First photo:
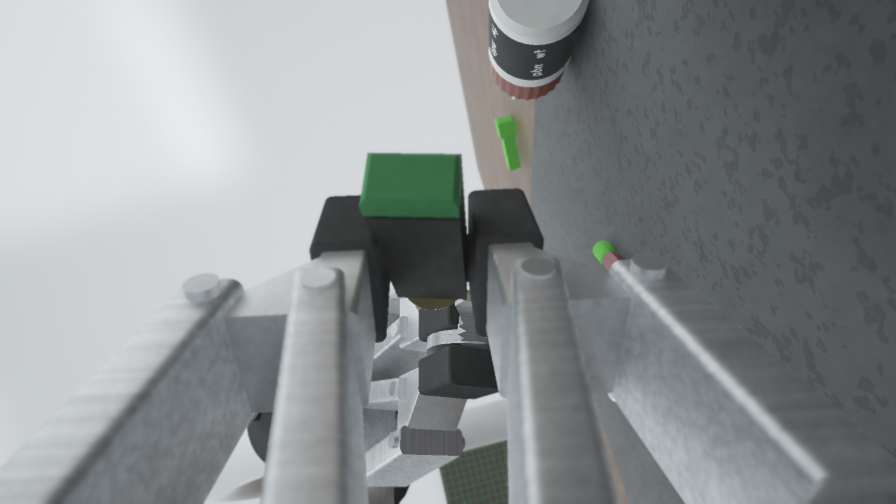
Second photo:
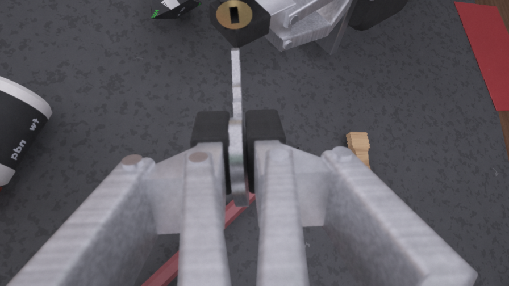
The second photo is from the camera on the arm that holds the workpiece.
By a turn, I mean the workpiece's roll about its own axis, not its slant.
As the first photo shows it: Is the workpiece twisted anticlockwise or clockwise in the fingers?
clockwise
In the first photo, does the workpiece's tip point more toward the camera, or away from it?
toward
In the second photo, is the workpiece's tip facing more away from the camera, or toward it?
away
